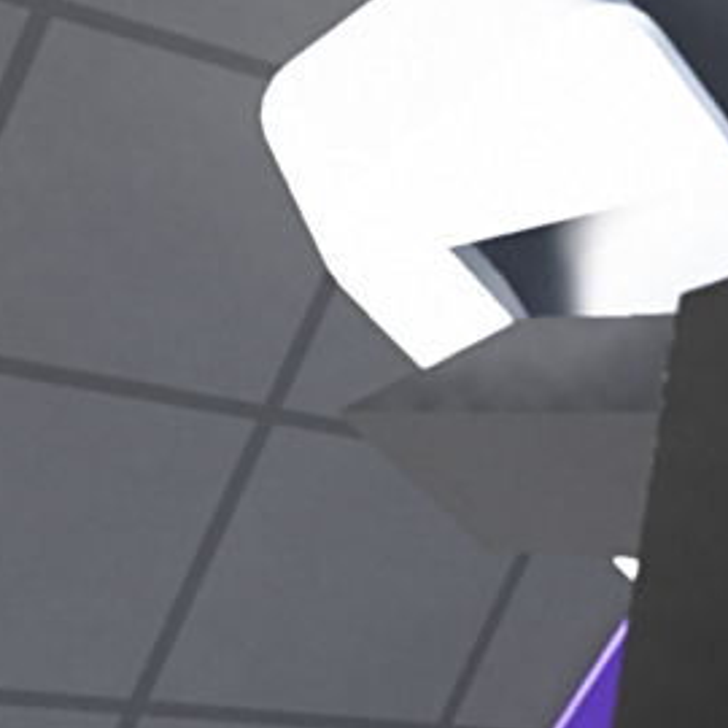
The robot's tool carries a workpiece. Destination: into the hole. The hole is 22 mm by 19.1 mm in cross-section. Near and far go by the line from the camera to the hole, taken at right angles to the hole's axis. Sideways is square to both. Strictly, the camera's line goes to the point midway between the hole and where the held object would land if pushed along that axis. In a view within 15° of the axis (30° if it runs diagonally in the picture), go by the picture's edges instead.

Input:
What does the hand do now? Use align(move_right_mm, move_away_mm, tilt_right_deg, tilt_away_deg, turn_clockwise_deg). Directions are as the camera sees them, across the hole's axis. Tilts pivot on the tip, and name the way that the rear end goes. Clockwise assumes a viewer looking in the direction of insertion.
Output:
align(14.4, 7.2, -34, 8, 0)
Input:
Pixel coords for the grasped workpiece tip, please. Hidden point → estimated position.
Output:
(449, 425)
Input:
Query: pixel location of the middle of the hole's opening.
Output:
(572, 279)
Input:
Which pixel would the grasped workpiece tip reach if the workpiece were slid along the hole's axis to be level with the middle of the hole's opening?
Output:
(391, 312)
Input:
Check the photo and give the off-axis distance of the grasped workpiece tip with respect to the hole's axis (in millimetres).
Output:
16.1 mm
